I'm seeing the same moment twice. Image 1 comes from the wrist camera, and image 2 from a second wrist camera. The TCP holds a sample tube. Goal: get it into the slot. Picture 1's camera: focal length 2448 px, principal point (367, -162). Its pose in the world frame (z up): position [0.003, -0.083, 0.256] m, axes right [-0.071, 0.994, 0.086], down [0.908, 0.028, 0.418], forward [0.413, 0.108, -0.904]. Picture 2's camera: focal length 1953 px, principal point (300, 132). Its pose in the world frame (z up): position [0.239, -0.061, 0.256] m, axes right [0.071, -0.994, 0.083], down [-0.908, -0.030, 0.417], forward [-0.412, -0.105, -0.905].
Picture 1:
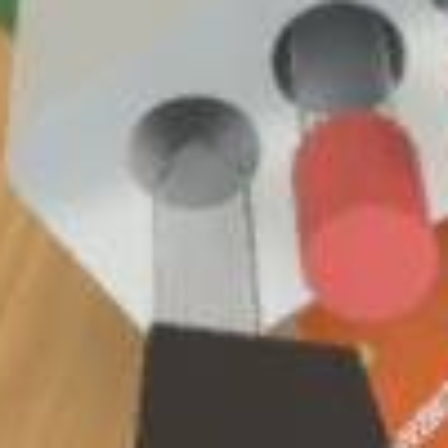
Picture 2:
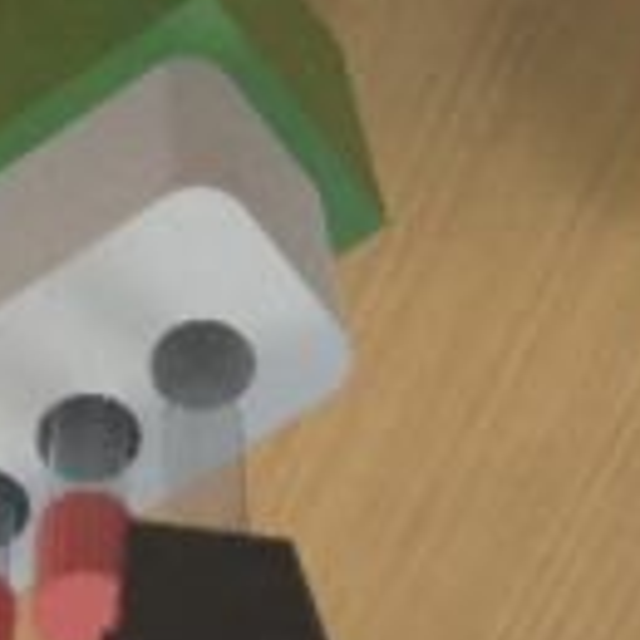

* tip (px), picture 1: (198, 149)
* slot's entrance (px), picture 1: (194, 153)
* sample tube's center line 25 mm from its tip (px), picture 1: (207, 313)
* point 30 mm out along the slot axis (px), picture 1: (202, 352)
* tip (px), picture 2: (199, 385)
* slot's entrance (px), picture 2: (202, 365)
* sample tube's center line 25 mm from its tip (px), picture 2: (207, 515)
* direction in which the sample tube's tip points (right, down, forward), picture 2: [-0.08, -0.42, 0.91]
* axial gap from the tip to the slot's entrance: 1.8 mm
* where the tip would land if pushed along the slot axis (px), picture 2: (199, 377)
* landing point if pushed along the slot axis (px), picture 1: (198, 138)
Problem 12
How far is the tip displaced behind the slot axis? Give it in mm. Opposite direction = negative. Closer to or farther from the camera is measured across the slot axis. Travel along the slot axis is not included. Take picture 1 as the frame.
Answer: -1.5
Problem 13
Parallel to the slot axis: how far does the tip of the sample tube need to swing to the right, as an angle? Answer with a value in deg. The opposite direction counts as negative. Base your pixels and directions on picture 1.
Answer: 0
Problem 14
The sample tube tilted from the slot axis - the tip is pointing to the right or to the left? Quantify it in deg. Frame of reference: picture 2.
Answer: 0°
